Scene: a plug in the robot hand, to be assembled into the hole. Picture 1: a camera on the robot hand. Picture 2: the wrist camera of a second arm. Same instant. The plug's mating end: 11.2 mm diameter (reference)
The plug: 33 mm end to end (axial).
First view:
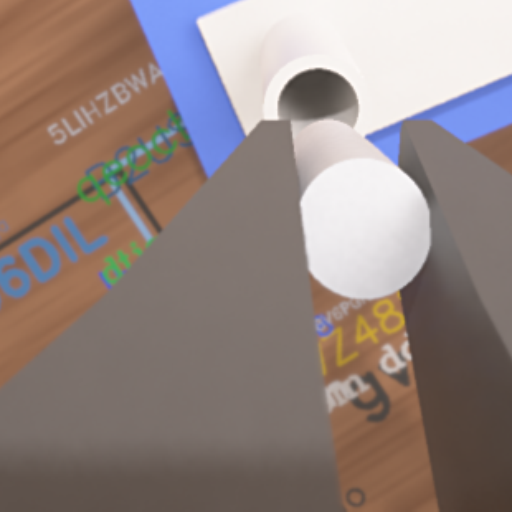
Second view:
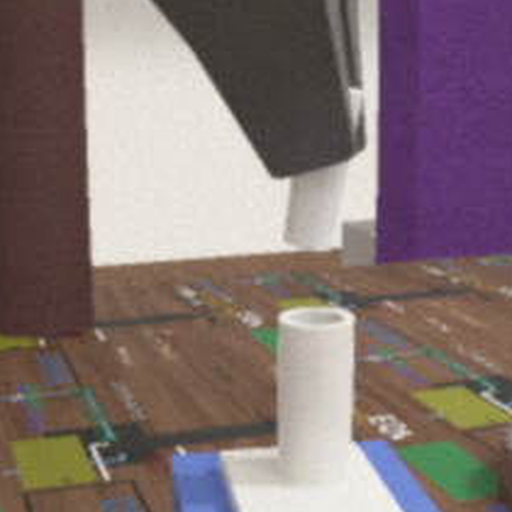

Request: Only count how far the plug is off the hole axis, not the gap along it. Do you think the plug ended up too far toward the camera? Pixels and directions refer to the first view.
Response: No
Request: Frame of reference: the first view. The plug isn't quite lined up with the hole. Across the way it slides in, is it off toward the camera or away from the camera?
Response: away
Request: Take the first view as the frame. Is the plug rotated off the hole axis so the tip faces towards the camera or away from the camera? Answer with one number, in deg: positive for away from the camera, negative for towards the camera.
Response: +9
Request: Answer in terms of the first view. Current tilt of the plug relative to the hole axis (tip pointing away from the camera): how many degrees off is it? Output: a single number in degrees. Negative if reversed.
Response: +9
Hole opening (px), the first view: [318, 108]
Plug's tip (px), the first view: [328, 160]
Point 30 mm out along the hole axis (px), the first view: [341, 186]
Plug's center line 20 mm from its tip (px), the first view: [346, 195]
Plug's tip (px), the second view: [306, 244]
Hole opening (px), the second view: [316, 317]
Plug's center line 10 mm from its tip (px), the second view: [315, 197]
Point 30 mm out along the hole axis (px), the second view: [317, 175]
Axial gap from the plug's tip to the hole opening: 15.6 mm
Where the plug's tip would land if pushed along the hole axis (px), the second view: [306, 317]
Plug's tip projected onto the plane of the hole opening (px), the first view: [318, 123]
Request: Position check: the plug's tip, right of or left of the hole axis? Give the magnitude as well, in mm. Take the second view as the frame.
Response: 2.2 mm left
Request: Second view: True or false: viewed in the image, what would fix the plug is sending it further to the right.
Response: True
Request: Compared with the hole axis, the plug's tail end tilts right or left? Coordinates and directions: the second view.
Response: Right
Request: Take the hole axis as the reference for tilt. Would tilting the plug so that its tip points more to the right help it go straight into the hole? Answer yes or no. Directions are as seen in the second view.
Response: yes
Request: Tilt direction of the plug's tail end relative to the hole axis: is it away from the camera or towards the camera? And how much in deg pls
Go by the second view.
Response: 1° towards
